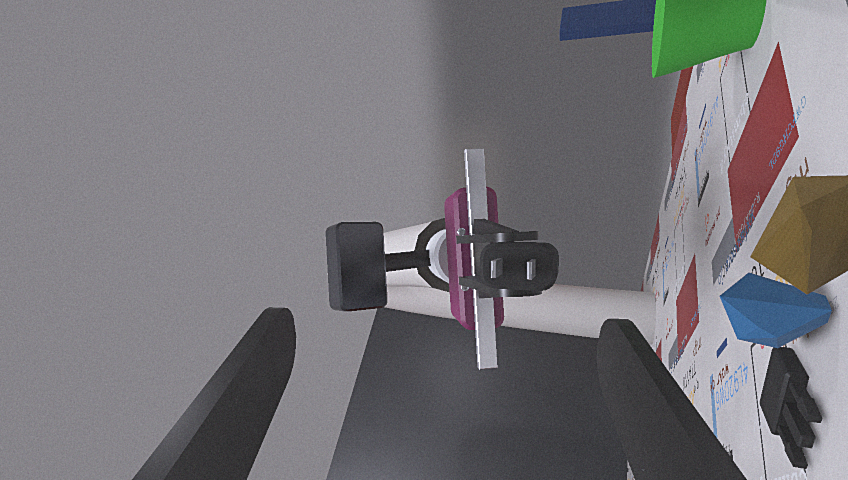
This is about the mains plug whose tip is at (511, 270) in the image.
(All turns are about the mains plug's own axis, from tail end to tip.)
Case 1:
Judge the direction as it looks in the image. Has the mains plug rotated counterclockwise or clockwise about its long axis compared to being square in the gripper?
Clockwise
